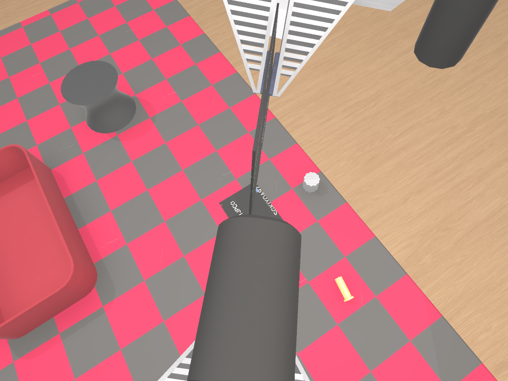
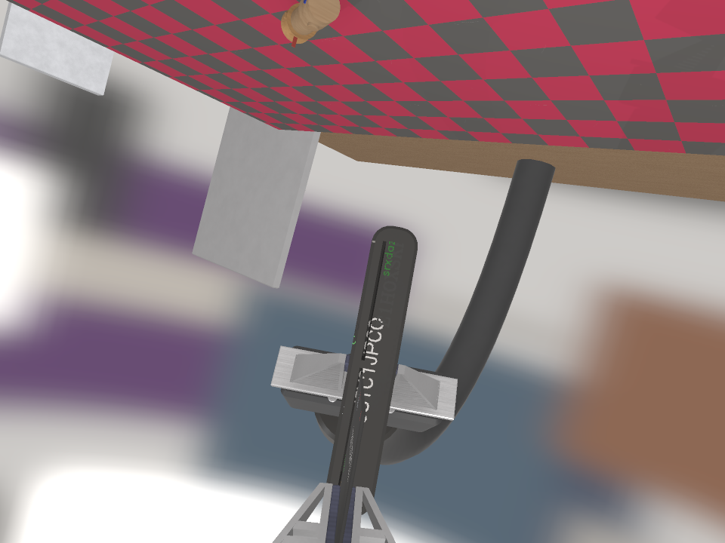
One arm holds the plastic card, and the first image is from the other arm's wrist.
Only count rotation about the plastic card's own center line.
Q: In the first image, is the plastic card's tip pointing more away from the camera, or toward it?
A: toward

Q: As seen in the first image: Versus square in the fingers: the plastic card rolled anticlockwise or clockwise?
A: anticlockwise

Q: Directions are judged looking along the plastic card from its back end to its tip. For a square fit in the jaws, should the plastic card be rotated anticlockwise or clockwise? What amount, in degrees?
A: anticlockwise, 4.4 deg
